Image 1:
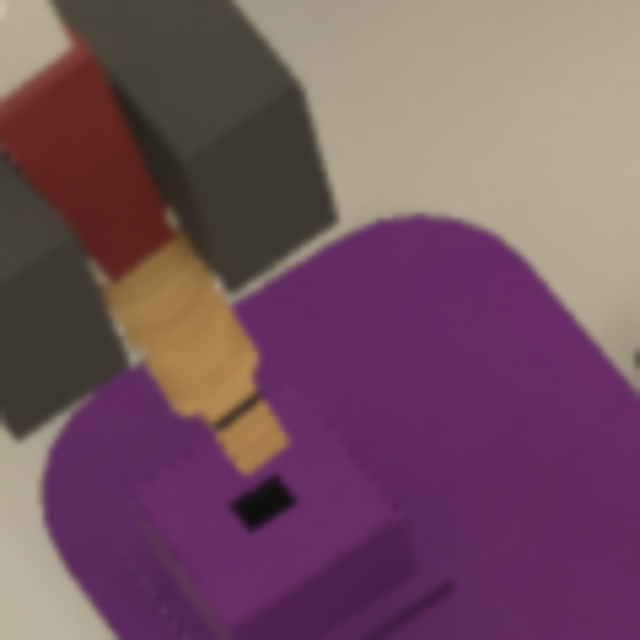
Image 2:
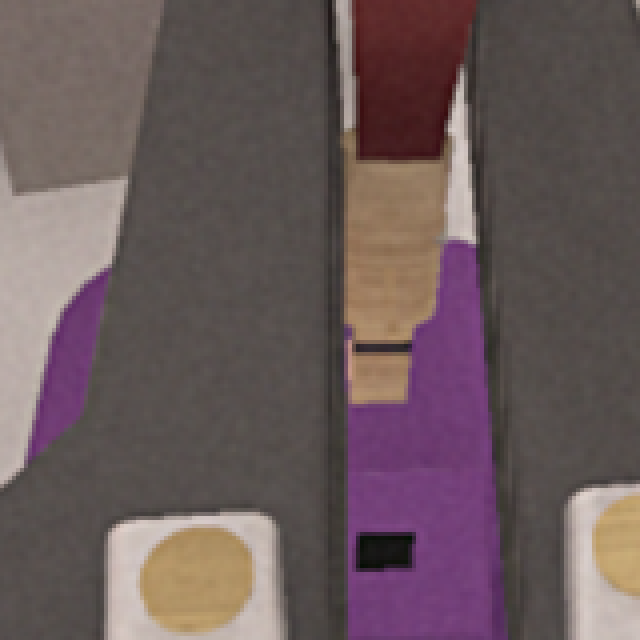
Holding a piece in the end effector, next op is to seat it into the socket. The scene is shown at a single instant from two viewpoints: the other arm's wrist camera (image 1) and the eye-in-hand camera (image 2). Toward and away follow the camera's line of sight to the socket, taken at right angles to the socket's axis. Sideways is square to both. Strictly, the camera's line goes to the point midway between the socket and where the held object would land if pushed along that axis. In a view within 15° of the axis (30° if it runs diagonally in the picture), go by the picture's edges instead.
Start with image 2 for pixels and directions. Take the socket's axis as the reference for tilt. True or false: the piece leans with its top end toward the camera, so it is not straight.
True

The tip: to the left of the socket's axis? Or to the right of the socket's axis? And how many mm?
0 mm

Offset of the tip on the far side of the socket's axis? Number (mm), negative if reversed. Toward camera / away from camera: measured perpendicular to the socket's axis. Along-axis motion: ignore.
4

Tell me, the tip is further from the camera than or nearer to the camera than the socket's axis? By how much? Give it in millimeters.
Further, 4 mm

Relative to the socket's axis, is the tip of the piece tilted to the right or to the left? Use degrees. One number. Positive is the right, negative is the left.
-5

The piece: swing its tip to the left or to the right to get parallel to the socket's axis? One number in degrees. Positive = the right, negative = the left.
5
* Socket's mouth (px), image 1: (263, 503)
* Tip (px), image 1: (257, 447)
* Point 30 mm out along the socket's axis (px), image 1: (195, 318)
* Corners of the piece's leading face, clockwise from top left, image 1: (225, 452), (268, 419), (289, 442), (246, 476)
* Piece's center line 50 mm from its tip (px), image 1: (15, 59)
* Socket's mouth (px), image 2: (384, 551)
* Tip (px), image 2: (376, 386)
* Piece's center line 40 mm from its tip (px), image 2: (408, 15)
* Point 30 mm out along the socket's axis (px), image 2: (367, 293)
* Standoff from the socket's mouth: 15 mm
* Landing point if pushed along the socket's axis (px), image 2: (385, 510)
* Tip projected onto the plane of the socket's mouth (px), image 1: (289, 535)
